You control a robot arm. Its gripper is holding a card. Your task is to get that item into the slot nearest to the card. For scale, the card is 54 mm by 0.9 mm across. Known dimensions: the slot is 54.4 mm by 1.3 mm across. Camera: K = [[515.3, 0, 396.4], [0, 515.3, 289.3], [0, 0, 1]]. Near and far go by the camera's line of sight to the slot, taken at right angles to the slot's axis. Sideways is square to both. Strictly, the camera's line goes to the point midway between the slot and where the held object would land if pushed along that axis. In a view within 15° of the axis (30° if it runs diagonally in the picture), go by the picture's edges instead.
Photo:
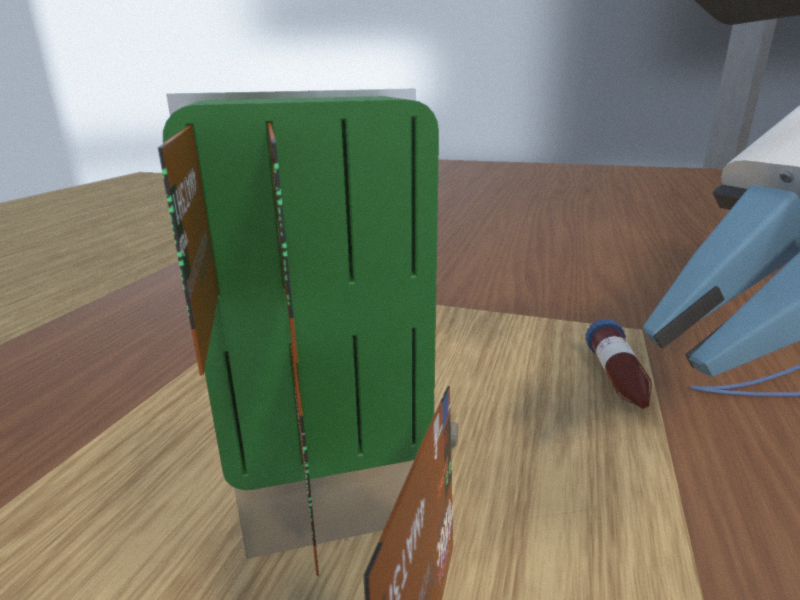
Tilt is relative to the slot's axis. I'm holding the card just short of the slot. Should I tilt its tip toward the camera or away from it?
Toward the camera.

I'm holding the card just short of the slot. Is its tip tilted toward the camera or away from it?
Away from the camera.

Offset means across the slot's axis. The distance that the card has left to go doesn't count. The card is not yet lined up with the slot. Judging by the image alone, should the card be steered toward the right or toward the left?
Toward the right

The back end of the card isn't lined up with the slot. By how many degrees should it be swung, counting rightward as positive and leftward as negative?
+20°

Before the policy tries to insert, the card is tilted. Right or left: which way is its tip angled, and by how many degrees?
Right, 20 degrees

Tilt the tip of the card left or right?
Left

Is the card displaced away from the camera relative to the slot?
No

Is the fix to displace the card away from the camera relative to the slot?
Yes
